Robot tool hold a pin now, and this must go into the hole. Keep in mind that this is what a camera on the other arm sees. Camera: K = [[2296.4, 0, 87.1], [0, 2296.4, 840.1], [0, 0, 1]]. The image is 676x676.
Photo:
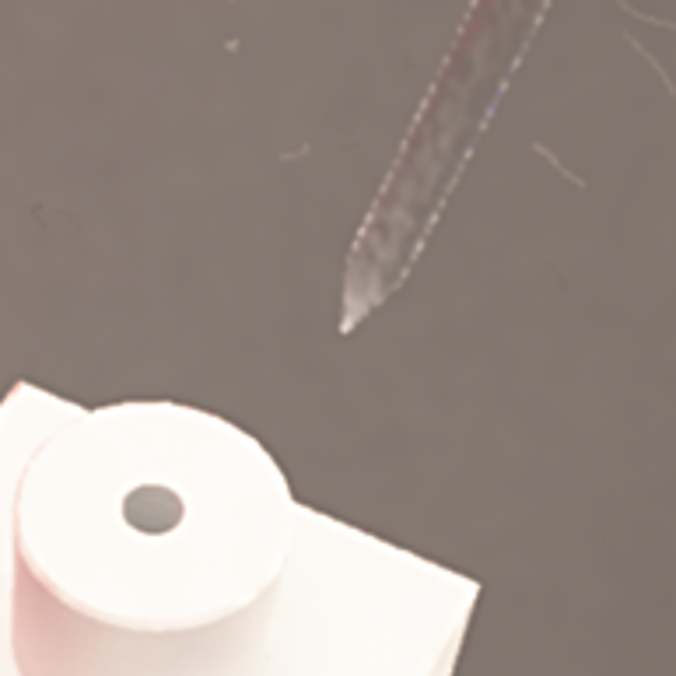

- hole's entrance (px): [152, 509]
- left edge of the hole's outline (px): [120, 504]
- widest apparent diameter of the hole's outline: 66 px
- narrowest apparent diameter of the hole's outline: 53 px
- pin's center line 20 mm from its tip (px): [508, 6]
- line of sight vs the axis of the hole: 37 deg
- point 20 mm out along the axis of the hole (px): [177, 256]
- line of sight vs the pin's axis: 47 deg
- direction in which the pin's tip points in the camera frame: [-0.25, 0.49, 0.83]
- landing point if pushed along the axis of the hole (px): [303, 539]
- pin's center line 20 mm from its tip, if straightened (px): [408, 2]

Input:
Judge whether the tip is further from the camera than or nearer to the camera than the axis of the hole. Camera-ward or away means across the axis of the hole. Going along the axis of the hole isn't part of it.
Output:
nearer

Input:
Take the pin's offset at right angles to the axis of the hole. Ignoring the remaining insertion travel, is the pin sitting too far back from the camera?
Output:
No.

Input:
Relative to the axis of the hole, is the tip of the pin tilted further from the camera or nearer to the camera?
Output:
nearer

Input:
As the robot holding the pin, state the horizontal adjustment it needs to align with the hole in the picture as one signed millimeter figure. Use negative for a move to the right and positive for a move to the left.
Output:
+8.6 mm

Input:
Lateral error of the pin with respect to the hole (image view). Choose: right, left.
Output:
Right
